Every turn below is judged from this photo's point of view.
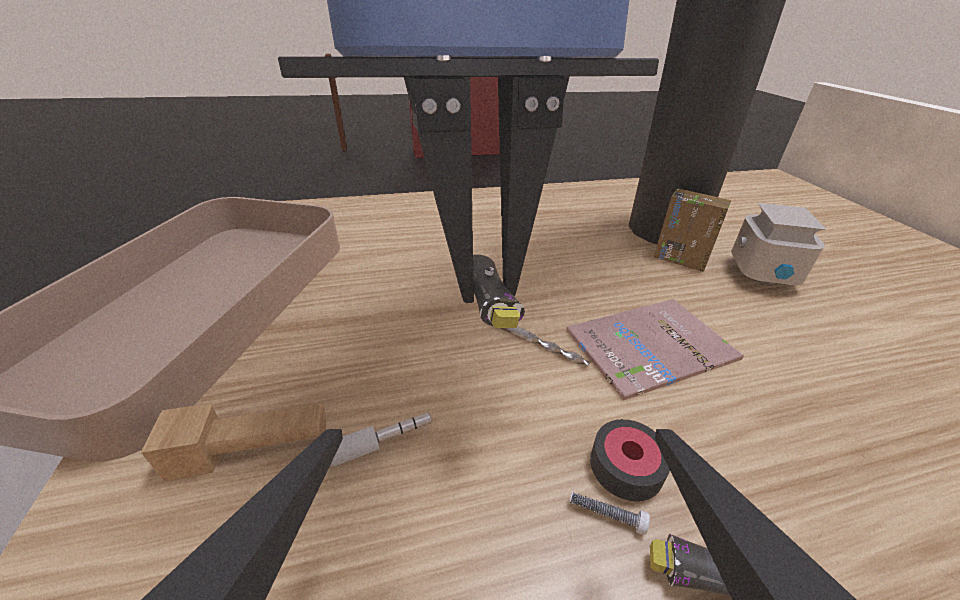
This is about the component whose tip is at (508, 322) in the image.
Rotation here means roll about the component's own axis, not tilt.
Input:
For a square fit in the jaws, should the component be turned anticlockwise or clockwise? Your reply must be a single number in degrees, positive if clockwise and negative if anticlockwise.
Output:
-11
